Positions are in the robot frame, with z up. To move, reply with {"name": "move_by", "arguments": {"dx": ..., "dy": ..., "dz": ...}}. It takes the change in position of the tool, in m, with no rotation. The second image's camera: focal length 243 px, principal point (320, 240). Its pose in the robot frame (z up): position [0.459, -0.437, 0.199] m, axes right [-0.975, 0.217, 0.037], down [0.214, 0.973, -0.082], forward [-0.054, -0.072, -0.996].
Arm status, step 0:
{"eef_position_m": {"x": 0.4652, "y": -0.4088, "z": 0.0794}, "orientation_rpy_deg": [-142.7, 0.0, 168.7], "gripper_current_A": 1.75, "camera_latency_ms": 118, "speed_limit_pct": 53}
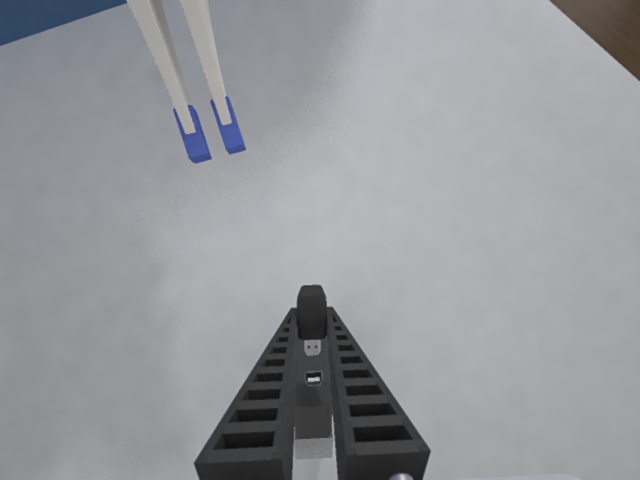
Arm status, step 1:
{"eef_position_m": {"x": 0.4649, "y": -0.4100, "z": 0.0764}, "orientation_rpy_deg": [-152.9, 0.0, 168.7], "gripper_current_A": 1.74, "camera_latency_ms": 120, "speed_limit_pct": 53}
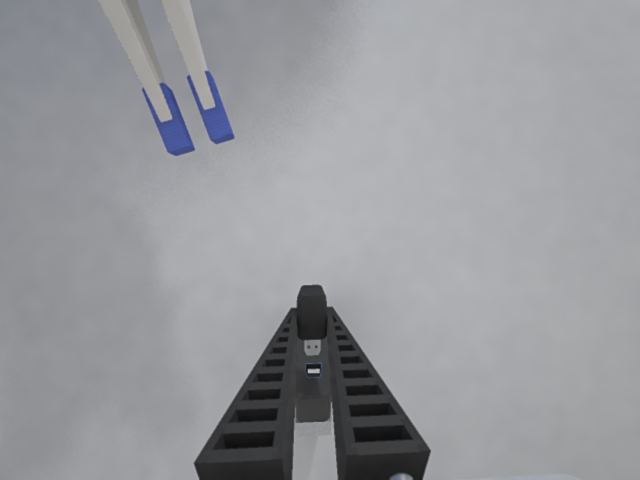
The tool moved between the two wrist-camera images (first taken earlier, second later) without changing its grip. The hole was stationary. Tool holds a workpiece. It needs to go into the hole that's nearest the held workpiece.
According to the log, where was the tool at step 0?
{"x": 0.4652, "y": -0.4088, "z": 0.0794}
